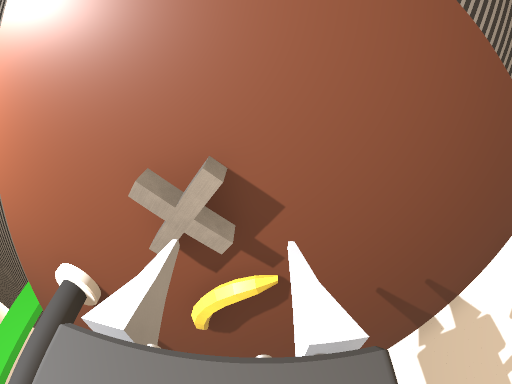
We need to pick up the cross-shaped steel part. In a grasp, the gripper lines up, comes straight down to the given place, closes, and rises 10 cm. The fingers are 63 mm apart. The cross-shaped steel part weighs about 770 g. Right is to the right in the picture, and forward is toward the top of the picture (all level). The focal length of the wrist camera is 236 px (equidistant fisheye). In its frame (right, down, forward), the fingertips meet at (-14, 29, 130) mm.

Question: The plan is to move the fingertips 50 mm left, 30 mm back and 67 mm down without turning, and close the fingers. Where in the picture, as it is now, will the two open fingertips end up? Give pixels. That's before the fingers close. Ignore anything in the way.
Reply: (154, 216) and (220, 218)

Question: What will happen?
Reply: It's held firmly, and lifts cleanly.

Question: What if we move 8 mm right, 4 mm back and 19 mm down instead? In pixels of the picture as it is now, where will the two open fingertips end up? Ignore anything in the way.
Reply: (198, 229) and (296, 229)

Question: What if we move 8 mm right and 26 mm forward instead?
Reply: (183, 205) and (307, 205)

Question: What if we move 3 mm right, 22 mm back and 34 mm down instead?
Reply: (200, 234) and (285, 235)

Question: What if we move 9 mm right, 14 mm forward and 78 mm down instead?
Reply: (214, 166) and (290, 166)
